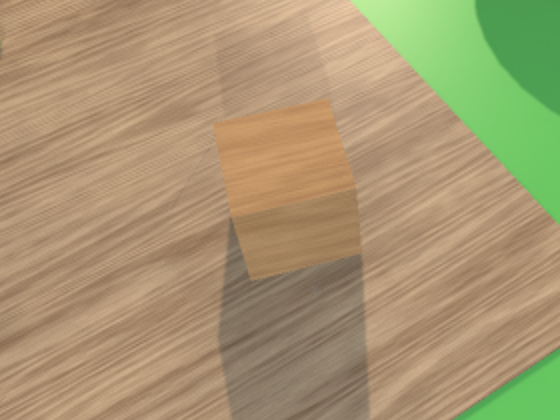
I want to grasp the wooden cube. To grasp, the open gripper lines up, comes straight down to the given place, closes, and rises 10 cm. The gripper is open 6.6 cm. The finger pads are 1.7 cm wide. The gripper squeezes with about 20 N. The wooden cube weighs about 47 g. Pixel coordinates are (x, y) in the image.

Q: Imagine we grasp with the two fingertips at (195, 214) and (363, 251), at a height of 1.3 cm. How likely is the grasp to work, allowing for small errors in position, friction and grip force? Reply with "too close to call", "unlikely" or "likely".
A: too close to call
